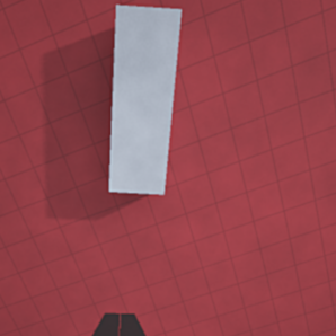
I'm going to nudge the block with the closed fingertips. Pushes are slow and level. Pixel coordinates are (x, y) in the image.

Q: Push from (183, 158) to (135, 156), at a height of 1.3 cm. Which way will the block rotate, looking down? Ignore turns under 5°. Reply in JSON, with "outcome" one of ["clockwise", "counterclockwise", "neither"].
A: {"outcome": "clockwise"}
